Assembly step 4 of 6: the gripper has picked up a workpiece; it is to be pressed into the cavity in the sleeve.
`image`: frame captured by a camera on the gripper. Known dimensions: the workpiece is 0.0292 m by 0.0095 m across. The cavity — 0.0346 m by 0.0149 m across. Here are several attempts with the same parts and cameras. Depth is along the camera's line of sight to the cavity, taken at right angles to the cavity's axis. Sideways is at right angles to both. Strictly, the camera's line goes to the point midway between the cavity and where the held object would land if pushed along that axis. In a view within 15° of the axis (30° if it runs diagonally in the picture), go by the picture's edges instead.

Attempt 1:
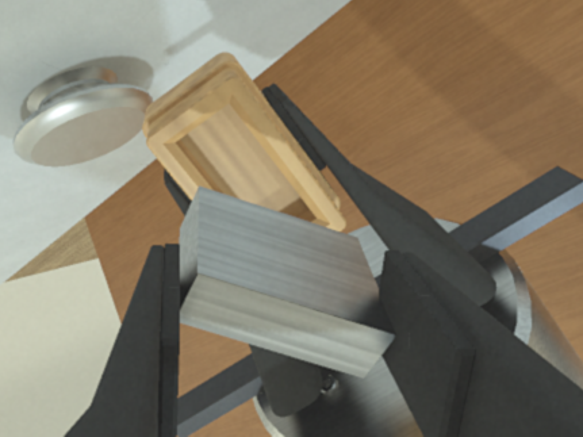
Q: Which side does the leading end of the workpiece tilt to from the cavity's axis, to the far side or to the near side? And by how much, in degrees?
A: Near side, 9 degrees

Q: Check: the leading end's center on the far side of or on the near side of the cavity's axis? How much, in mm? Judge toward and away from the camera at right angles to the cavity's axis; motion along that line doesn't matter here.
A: Near side, 2.4 mm

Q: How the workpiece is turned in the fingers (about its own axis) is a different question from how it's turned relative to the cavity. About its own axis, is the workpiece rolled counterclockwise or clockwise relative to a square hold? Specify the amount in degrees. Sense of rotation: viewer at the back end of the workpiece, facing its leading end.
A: Clockwise, 18 degrees

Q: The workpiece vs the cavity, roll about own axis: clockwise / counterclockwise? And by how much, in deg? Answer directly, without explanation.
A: Counterclockwise, 33 degrees

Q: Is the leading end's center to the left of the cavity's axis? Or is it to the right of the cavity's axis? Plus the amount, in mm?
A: Right, 0.8 mm
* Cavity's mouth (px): (248, 184)
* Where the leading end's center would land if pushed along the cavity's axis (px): (248, 174)

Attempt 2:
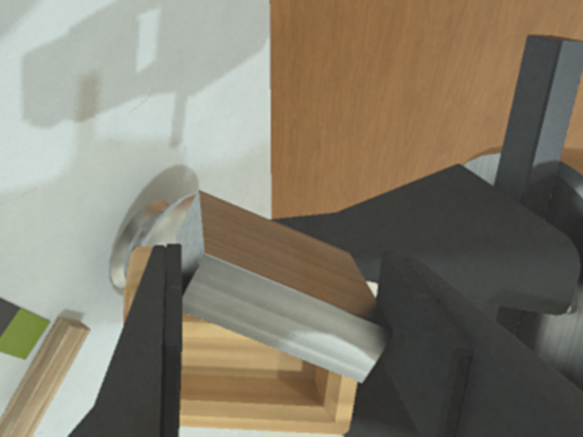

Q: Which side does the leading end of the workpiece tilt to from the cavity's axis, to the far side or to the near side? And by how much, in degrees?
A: 0 degrees

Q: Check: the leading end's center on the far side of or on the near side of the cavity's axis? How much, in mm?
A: Near side, 28.4 mm

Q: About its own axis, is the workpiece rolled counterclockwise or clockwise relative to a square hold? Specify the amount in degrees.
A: Clockwise, 23 degrees

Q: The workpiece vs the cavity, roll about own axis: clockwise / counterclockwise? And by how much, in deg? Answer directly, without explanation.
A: Clockwise, 22 degrees

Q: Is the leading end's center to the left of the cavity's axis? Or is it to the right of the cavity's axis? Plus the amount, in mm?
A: Right, 8.9 mm
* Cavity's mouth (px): (241, 378)
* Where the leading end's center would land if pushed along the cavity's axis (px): (261, 240)

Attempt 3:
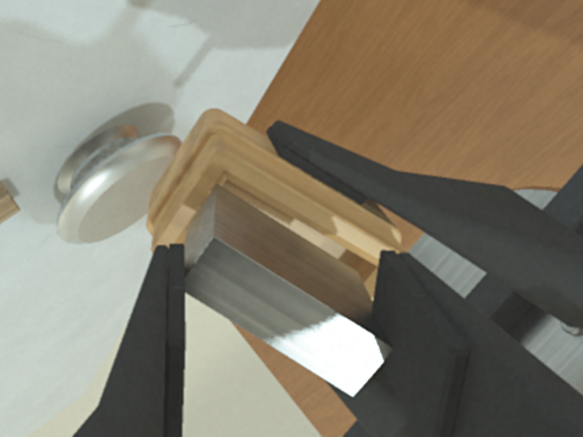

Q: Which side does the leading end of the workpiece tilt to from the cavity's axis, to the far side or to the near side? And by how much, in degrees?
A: Far side, 5 degrees

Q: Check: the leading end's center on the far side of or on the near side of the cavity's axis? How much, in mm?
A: Near side, 6.2 mm

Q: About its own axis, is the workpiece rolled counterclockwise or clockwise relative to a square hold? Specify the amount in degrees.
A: Clockwise, 30 degrees

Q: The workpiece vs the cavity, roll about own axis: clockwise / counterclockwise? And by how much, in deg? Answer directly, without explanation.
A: 0 degrees

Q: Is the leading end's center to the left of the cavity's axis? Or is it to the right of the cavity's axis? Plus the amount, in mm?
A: Left, 1.3 mm
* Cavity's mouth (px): (283, 258)
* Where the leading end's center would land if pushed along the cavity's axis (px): (266, 232)

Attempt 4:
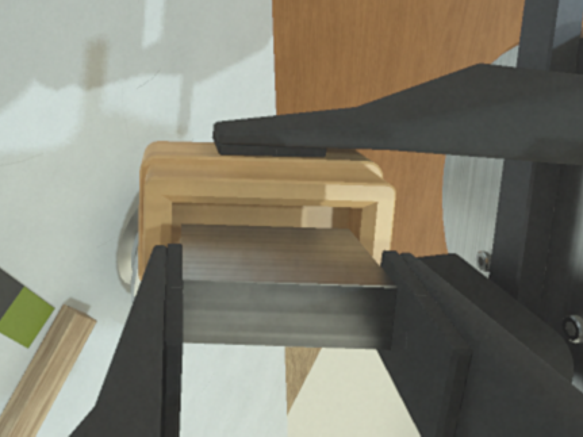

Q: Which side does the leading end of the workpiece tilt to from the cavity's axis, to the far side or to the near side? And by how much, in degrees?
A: 0 degrees

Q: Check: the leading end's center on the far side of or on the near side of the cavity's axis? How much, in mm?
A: Near side, 0.7 mm

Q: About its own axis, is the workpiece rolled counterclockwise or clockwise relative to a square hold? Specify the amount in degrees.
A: 0 degrees

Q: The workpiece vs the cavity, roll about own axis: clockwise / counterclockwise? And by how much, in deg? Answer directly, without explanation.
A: 0 degrees

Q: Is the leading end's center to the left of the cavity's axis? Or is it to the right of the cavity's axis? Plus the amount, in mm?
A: Left, 0.8 mm
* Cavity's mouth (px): (266, 247)
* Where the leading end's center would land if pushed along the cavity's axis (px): (261, 246)

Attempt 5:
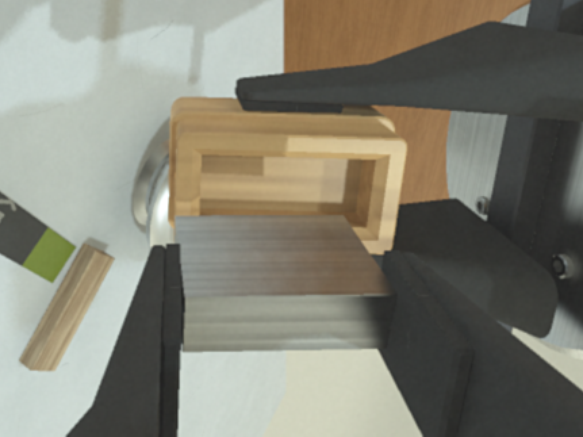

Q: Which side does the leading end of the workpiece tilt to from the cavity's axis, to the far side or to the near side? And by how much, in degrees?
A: Near side, 6 degrees

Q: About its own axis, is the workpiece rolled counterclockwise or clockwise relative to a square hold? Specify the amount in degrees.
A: 0 degrees

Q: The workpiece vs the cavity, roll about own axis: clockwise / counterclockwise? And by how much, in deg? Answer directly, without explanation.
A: 0 degrees

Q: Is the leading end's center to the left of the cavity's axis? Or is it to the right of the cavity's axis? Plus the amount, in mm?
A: Left, 7.9 mm
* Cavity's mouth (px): (287, 195)
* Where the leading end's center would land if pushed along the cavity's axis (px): (247, 203)

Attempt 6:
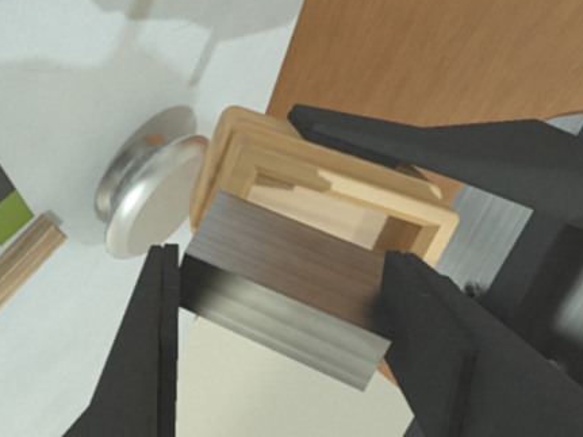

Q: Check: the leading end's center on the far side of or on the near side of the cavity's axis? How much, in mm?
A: Near side, 8.1 mm

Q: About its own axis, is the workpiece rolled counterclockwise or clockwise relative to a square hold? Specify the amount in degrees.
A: Clockwise, 14 degrees

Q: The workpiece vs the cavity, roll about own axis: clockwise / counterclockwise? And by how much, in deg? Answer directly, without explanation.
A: Counterclockwise, 3 degrees

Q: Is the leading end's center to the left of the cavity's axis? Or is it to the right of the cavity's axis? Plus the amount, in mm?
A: Left, 6.8 mm
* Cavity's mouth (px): (328, 237)
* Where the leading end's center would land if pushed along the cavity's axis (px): (279, 218)

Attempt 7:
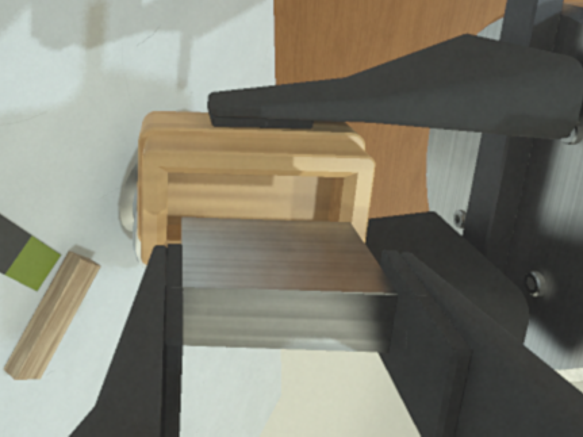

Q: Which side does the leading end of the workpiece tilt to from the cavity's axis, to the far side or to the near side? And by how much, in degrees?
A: 0 degrees

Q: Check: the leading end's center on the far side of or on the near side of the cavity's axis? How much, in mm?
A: 0.0 mm

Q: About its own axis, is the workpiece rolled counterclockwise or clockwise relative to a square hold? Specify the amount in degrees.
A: 0 degrees

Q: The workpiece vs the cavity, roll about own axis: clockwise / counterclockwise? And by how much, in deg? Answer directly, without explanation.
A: 0 degrees

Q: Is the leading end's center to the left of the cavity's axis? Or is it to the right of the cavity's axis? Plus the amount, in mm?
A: 0.0 mm
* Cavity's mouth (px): (254, 213)
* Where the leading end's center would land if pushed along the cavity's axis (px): (254, 213)

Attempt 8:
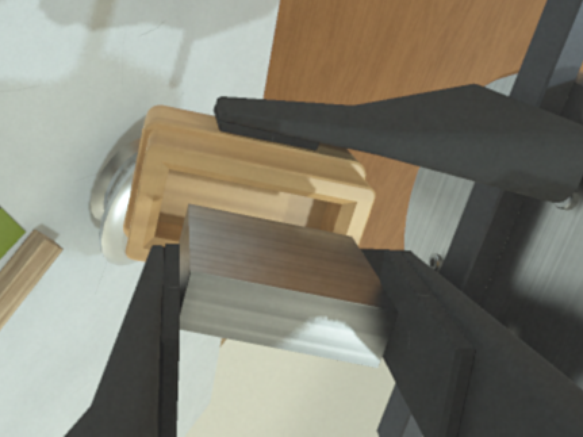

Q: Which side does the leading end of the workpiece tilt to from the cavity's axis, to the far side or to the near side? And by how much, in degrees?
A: 0 degrees

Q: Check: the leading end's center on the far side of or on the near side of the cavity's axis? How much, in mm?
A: Near side, 1.3 mm

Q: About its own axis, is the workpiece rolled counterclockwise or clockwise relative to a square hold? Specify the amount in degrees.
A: Clockwise, 10 degrees

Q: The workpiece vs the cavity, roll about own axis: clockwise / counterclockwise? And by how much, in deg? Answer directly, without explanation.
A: 0 degrees

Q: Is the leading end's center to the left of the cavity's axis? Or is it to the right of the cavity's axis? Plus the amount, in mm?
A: Right, 1.9 mm
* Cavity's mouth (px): (247, 225)
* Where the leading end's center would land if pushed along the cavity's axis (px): (255, 217)
